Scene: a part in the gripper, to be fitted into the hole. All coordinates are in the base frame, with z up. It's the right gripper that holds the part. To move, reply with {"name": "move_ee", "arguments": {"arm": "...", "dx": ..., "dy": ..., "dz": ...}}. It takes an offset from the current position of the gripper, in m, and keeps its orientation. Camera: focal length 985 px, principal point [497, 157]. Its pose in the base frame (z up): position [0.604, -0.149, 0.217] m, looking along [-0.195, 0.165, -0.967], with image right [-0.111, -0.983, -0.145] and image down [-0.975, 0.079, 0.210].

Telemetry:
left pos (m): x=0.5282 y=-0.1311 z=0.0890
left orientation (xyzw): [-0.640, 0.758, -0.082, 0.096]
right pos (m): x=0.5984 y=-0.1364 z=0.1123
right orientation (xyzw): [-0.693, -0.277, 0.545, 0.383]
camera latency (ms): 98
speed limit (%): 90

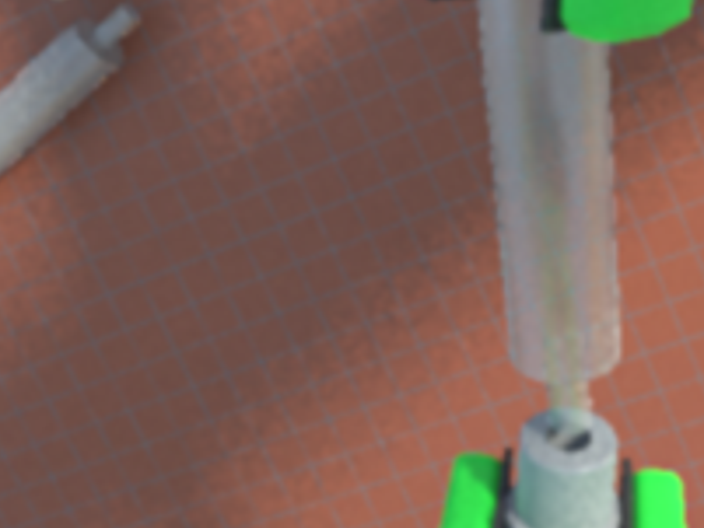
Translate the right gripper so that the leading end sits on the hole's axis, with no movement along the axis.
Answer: {"name": "move_ee", "arguments": {"arm": "right", "dx": 0.0000, "dy": 0.0000, "dz": 0.0000}}
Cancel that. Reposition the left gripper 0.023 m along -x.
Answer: {"name": "move_ee", "arguments": {"arm": "left", "dx": -0.0230, "dy": 0.0000, "dz": 0.0000}}
